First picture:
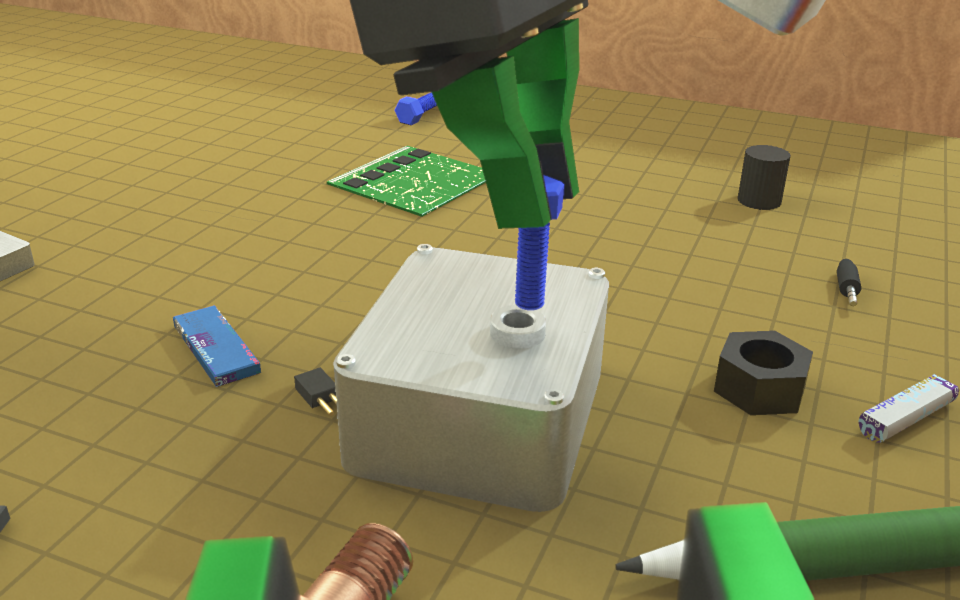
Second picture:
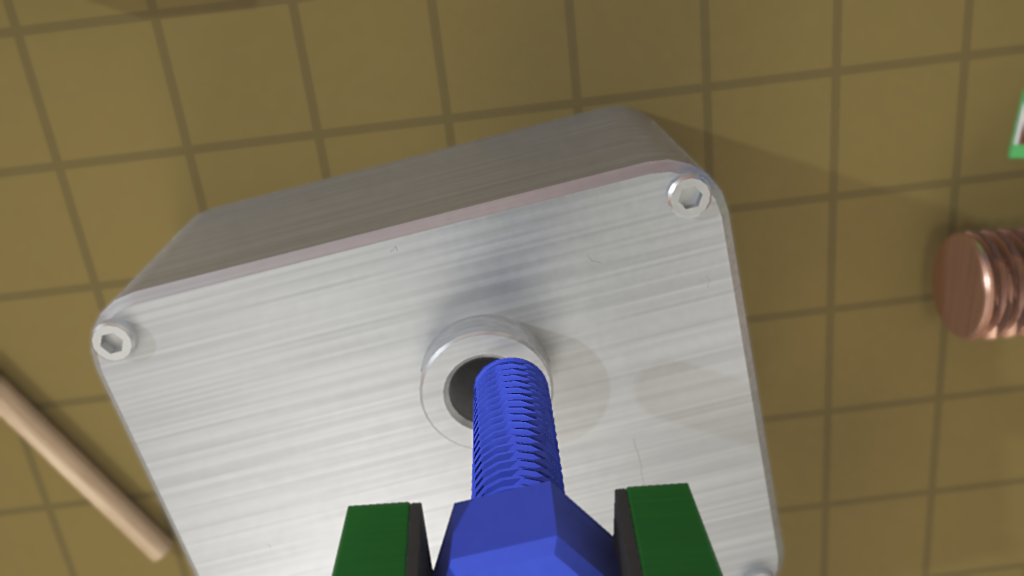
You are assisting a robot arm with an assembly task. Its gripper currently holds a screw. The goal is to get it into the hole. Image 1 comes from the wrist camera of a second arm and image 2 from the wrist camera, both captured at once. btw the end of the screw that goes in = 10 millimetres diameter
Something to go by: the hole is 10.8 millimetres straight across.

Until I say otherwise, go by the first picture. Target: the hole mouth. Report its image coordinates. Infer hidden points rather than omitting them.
(518, 318)

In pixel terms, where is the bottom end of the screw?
(529, 303)

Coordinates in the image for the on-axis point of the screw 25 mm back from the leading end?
(533, 235)

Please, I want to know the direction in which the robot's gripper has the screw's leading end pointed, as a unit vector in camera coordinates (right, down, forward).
[-0.03, 0.87, 0.50]

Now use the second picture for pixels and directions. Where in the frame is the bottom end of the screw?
(511, 389)

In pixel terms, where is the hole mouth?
(486, 393)

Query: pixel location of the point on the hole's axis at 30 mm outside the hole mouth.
(492, 525)

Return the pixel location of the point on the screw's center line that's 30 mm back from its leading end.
(520, 534)

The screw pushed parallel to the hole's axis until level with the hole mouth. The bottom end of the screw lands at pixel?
(508, 358)

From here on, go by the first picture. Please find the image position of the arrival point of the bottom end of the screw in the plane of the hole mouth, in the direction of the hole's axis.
(528, 326)

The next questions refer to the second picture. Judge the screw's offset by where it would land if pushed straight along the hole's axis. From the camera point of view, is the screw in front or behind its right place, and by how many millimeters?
In front, 5 mm

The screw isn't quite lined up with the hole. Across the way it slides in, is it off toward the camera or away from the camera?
toward

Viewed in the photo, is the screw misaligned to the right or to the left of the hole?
Right

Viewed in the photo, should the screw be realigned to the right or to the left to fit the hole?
Left

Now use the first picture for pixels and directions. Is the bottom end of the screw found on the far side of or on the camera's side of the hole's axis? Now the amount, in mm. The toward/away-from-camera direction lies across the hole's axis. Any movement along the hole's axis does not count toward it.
camera's side, 5 mm

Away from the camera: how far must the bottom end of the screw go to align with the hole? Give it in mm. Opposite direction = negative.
5

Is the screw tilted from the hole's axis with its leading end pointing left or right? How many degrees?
left, 1°

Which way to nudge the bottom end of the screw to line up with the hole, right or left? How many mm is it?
left, 4 mm
